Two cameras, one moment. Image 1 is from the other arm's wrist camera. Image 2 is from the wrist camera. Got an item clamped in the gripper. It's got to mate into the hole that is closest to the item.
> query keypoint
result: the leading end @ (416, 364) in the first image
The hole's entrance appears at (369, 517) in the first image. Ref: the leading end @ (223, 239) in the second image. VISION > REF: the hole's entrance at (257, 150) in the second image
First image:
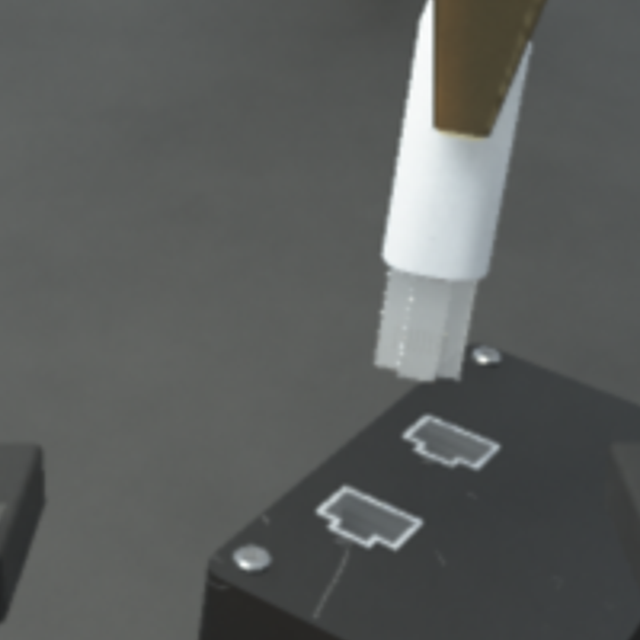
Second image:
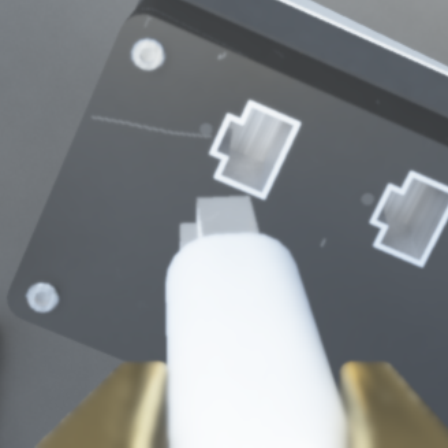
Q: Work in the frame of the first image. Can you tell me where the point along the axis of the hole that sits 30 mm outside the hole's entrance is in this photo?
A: (402, 343)
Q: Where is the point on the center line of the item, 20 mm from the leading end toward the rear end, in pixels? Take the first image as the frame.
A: (440, 228)
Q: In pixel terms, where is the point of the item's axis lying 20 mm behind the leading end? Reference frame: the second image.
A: (235, 311)
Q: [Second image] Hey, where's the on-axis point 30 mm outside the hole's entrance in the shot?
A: (252, 224)
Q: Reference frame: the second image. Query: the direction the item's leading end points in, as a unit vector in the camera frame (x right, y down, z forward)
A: [-0.12, -0.19, 0.97]
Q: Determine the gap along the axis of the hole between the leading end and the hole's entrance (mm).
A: 29.1
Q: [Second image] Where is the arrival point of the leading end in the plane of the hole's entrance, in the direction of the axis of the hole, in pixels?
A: (233, 165)
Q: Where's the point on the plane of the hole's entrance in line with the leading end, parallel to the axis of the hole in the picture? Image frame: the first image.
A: (384, 534)
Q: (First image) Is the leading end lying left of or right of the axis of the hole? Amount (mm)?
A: 2.6 mm right
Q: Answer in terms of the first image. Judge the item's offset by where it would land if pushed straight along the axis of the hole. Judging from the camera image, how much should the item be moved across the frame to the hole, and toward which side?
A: 2.6 mm toward the left
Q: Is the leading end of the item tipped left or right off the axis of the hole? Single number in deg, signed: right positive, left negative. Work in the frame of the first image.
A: 1
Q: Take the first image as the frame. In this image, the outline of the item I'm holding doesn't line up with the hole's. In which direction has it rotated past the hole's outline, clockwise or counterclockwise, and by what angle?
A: Counterclockwise, 24°.
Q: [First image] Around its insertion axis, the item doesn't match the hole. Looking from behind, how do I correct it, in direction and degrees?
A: Clockwise by 24°
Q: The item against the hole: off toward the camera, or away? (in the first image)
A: toward the camera
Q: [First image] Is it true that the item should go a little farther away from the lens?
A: Yes
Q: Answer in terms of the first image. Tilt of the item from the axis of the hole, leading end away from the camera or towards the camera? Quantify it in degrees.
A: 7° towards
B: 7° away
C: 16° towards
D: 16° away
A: A
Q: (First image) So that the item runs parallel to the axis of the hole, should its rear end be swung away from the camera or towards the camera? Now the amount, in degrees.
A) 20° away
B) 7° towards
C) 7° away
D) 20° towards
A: B
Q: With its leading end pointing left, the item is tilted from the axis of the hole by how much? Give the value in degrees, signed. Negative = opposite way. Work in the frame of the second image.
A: 7
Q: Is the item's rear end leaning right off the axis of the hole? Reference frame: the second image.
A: Yes
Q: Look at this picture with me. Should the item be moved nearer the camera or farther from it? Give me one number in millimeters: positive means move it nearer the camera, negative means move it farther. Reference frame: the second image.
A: +2.8 mm
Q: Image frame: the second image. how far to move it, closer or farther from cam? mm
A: closer, 2.8 mm
